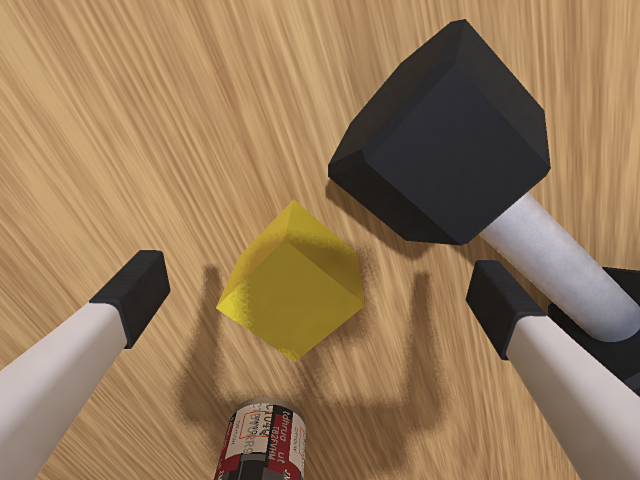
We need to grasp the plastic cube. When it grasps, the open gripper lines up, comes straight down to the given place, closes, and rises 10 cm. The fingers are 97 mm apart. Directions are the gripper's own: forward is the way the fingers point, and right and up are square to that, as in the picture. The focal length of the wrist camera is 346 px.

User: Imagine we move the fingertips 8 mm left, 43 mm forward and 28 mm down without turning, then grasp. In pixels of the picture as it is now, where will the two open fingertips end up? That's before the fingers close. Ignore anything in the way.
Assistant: [198, 273] and [404, 280]

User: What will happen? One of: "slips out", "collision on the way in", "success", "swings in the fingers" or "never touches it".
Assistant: success

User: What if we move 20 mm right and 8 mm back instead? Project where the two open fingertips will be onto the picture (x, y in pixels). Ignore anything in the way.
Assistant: [224, 288] and [547, 297]

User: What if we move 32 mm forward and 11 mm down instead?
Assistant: [203, 252] and [435, 259]

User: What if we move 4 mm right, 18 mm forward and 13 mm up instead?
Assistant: [193, 213] and [469, 221]

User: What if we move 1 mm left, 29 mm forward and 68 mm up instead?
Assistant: [164, 34] and [479, 44]

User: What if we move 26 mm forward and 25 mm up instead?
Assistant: [184, 172] and [458, 180]

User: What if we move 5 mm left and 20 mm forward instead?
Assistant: [175, 243] and [436, 251]

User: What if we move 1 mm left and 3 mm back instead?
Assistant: [159, 276] and [468, 285]

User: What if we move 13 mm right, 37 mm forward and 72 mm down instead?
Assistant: [246, 354] and [436, 360]
